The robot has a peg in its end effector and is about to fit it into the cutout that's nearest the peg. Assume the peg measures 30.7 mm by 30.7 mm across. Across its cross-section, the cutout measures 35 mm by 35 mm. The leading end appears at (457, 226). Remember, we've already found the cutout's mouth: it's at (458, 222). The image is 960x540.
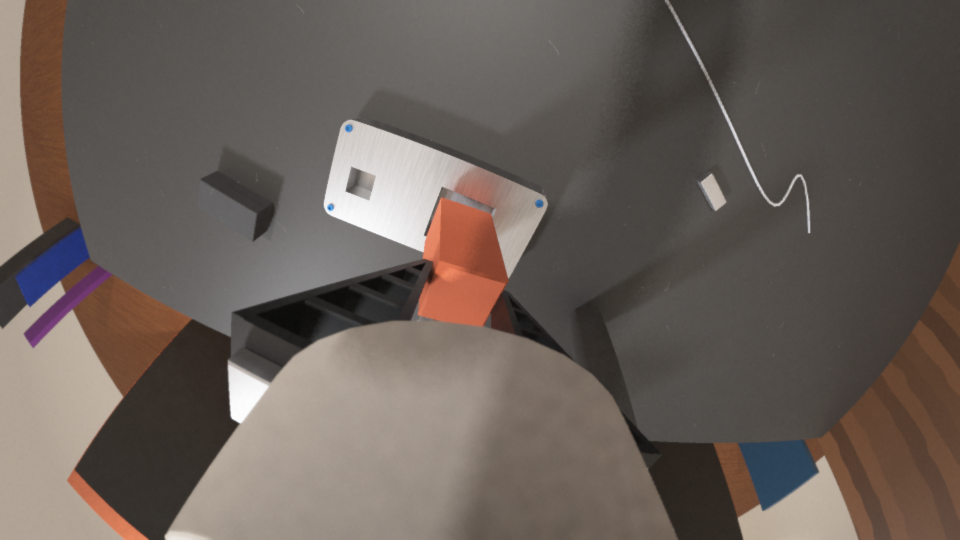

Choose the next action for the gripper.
Swing the peg's tail end 10° to the left, pivoting on its leading end. Then guide it straight in.

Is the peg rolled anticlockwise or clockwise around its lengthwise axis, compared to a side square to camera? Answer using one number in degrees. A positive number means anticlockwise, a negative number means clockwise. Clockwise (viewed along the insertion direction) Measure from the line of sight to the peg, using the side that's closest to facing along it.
-24
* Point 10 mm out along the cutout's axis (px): (456, 229)
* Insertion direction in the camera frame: [0.09, -0.51, 0.85]
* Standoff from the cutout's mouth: 5.5 mm
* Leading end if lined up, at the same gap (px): (457, 226)
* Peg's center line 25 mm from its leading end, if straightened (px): (450, 245)
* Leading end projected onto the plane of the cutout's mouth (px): (458, 223)
